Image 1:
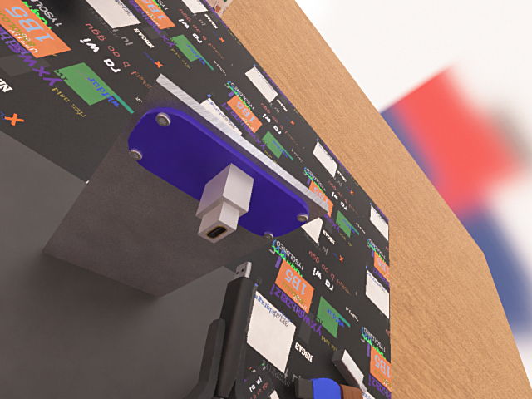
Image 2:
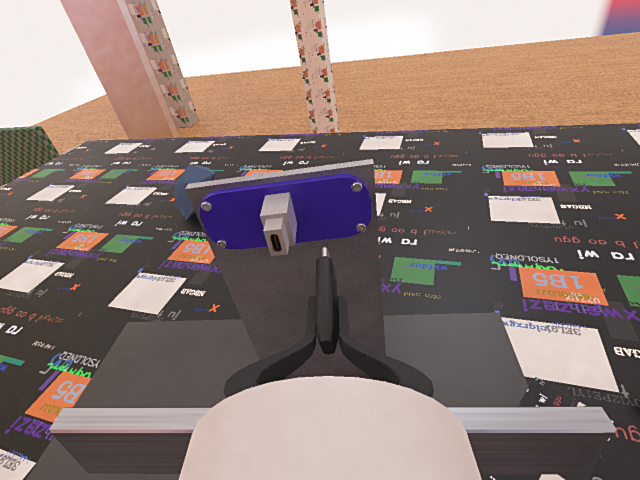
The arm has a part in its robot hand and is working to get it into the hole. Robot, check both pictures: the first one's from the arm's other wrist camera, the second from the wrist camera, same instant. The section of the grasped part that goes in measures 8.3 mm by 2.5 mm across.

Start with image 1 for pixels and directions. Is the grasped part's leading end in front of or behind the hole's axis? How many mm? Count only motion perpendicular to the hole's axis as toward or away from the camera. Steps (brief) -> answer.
Image 1: tip at [244, 264], hole at [216, 232]
Image 2: tip at [326, 254], hole at [275, 243]
Let g be the gap along the axis, d the offset away from image 1's camera, and s the offset to the right in image 1
s ≈ 12.2 mm
In image 1 it looks 9.6 mm out along the axis: 0.84 g + 0.54 d - 0.04 s = 9.6
In image 2 it looks 20.6 mm across the axis (right is positive): 0.79 d + 0.61 s = 20.6
Solving: g = 1.3 mm, d = 16.7 mm
Final answer: 16.7 mm behind
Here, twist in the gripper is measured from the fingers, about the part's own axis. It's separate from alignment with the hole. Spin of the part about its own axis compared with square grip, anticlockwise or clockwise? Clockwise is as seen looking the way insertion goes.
Anticlockwise
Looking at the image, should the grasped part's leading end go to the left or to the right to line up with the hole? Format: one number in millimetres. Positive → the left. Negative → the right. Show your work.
Tip at [244, 264], hole at [216, 232]
Gap along the axis ≈ 1.2 mm
Pushed straight in, it lands at [244, 262]
Its miss has a component of 33.8 px to the right
Scale that way ≈ 2.78 px/mm
Offset = 33.8 / 2.78 = 12.2 mm
Final answer: 12.2
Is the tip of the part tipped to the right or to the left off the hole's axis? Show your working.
Tip at [244, 264]
30 mm back along its center line: [226, 350]
If it were straight, that would be at [230, 350]
The difference has a component of 3.3 px to the left
At about 3.16 px/mm, that's 3.3 / 3.16 = 1.0 mm
Its tail end leans asin(1.0 / 30) = 2° that way, so its tip points to the right
Final answer: Right
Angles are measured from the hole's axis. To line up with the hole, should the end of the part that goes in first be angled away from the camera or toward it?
away
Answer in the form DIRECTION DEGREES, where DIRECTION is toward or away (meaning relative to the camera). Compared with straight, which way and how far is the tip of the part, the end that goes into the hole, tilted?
toward 3
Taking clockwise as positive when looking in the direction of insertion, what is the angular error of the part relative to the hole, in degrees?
-6°
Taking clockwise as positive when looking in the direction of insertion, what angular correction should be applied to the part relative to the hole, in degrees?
6°
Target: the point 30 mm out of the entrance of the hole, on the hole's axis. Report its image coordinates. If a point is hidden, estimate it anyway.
[193, 323]
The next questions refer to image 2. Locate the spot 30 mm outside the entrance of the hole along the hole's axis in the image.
[266, 299]
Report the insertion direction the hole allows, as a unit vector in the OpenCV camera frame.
[0.01, -0.61, 0.79]
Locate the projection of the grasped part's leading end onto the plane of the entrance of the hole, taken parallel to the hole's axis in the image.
[326, 252]
